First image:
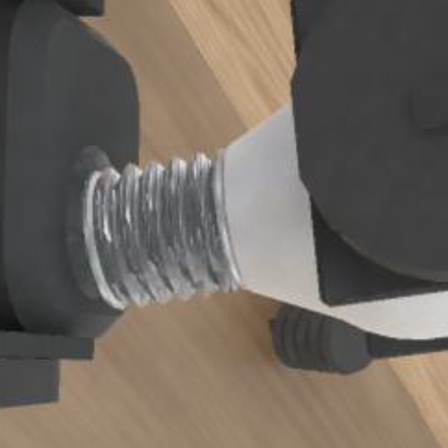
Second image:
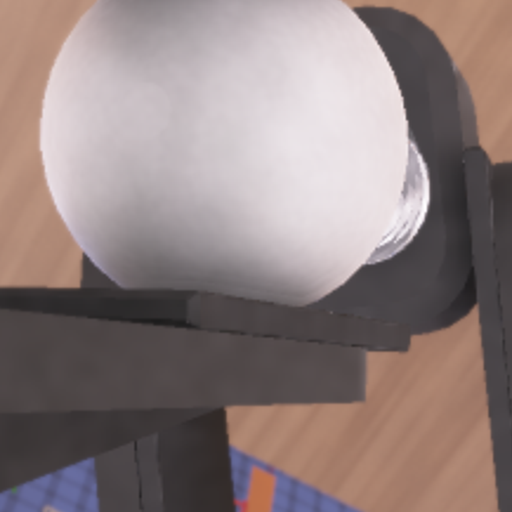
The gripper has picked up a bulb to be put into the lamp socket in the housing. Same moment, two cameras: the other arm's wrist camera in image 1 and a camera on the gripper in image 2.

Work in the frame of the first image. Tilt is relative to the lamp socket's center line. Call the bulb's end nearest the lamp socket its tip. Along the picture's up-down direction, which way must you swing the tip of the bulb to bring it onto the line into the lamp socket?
Upward
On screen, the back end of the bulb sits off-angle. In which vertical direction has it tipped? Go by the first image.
Up
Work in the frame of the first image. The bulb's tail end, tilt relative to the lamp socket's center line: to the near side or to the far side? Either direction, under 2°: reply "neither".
far side
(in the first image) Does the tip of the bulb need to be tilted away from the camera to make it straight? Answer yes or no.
yes
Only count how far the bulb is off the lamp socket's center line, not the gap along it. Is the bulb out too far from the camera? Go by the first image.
No
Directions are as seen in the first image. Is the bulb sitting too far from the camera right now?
No
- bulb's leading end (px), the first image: [104, 241]
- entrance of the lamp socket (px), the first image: [94, 222]
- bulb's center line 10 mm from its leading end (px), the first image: [219, 222]
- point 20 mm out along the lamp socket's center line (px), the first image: [323, 221]
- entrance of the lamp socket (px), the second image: [340, 167]
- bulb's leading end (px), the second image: [363, 194]
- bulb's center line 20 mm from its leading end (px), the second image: [265, 156]
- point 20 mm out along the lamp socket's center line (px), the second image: [285, 129]
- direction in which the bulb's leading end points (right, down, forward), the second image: [0.25, -0.04, 0.97]
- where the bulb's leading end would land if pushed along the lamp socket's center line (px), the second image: [367, 196]
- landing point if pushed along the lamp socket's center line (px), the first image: [82, 241]
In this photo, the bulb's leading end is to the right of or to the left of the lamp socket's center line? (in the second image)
right
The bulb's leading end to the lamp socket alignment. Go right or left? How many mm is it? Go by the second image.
2.2 mm left
